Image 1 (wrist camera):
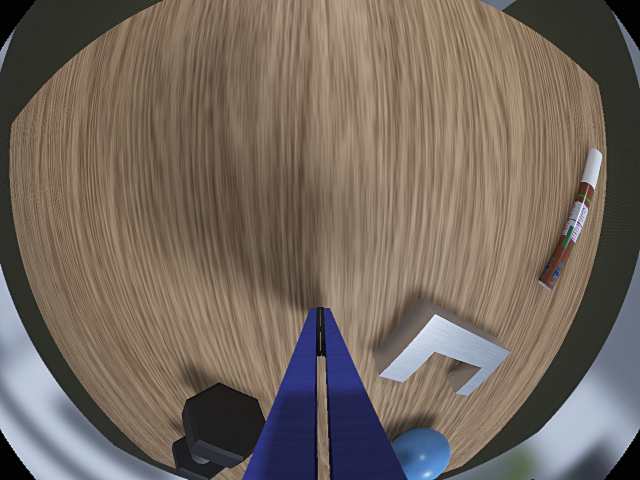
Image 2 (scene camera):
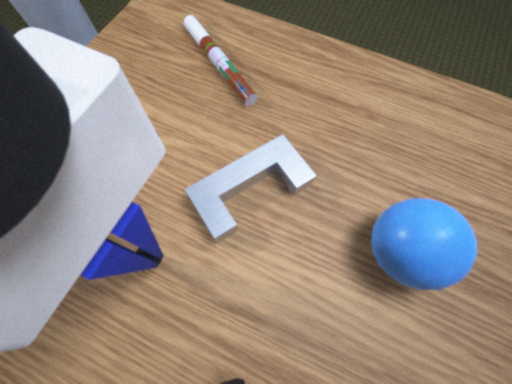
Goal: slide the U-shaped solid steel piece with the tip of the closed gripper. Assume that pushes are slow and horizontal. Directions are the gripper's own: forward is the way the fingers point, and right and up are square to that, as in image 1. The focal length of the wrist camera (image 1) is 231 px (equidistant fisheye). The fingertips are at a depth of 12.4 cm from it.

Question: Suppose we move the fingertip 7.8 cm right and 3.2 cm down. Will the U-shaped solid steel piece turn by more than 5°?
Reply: No.

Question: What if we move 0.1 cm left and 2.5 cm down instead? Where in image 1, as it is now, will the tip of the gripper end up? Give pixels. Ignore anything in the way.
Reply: (319, 347)

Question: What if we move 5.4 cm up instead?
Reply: (318, 219)
